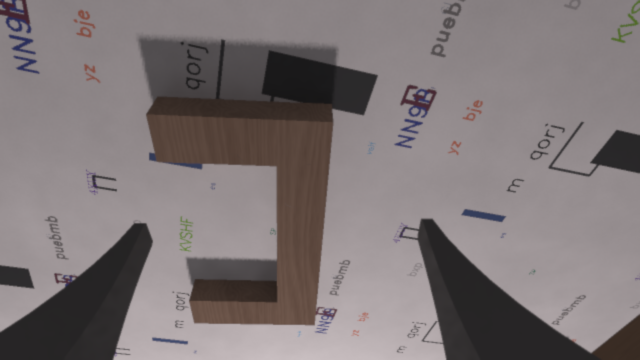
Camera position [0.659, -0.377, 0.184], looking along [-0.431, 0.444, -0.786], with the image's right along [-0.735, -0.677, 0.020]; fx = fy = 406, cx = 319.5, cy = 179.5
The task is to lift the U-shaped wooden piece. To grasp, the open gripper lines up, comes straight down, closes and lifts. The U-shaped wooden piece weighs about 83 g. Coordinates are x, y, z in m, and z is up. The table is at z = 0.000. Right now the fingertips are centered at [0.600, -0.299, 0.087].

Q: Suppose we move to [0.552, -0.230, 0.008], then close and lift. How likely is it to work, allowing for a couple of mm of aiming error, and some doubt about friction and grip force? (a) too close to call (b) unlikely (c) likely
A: c
